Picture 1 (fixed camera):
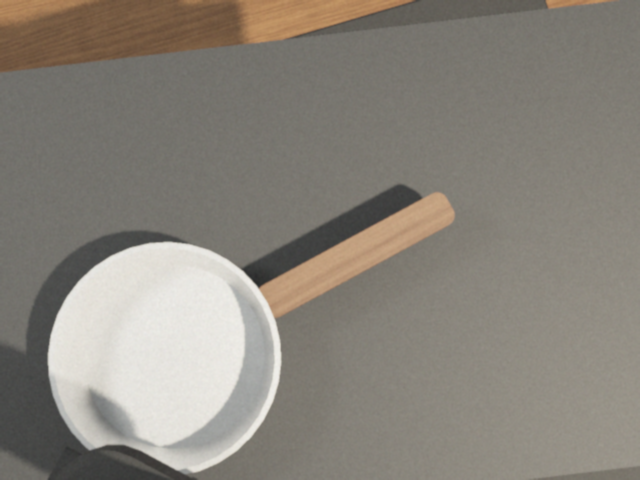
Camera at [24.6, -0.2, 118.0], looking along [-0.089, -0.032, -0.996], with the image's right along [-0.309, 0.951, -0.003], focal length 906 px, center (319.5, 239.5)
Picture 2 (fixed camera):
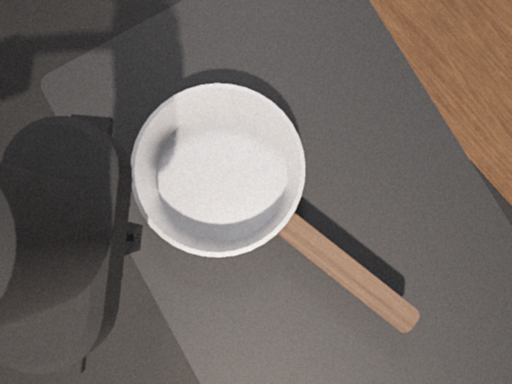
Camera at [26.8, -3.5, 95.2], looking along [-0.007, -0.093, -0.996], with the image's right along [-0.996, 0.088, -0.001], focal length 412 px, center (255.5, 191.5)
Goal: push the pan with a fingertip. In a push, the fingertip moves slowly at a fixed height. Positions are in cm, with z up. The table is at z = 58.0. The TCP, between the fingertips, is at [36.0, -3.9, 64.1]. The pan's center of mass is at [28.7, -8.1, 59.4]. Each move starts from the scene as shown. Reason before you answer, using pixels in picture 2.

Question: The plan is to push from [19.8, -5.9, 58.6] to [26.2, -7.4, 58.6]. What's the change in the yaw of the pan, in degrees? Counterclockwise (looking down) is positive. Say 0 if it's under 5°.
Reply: Center of mass: [229, 180]
Path: [331, 197] to [259, 186]
Looking along the push, its line passes 0.1 cm left of the center of mass.
That leaves almost no lever to turn it.
Answer: 0

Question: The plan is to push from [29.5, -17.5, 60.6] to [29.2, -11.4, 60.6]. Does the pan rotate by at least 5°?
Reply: Center of mass: [229, 180]
Path: [210, 72] to [219, 141]
Looking along the push, its line passes 0.4 cm right of the center of mass.
That leaves almost no lever to turn it.
Answer: No

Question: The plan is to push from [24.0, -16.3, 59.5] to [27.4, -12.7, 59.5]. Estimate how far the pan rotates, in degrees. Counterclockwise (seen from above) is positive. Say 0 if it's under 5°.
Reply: Center of mass: [229, 180]
Path: [274, 85] to [240, 127]
Looking along the push, its line passes 2.2 cm right of the center of mass.
Pushing on the right turns it counterclockwise.
Answer: 10

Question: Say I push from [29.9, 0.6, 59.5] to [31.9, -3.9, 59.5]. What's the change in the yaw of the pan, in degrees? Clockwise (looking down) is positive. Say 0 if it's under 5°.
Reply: Center of mass: [229, 180]
Path: [224, 281] to [197, 230]
Looking along the push, its line passes 4.6 cm left of the center of mass.
Pushing on the left turns it clockwise.
Answer: 19

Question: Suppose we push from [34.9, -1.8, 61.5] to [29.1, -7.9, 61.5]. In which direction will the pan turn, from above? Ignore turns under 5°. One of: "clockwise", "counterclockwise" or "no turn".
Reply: Center of mass: [229, 180]
Path: [158, 260] to [223, 180]
Looking along the push, its line passes 0.2 cm left of the center of mass.
That leaves almost no lever to turn it.
Answer: no turn

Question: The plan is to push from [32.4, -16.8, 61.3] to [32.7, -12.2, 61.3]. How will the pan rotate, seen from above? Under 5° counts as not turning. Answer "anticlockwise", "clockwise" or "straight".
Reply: Center of mass: [229, 180]
Path: [176, 79] to [177, 132]
Looking along the push, its line passes 4.2 cm right of the center of mass.
Pushing on the right turns it counterclockwise.
Answer: anticlockwise
